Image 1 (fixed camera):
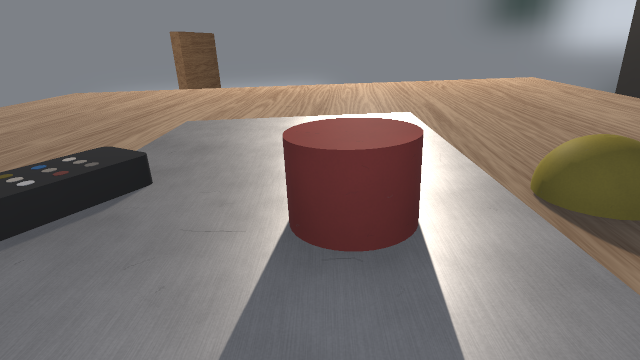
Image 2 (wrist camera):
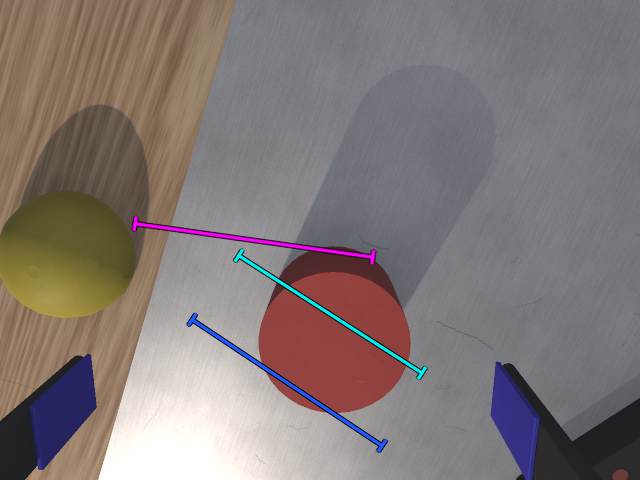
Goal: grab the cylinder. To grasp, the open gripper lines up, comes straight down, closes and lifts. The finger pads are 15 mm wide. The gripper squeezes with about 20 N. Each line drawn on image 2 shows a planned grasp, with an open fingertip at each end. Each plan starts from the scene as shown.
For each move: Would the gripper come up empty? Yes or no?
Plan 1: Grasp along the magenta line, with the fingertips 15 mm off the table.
Yes
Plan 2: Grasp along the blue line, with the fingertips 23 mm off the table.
Yes
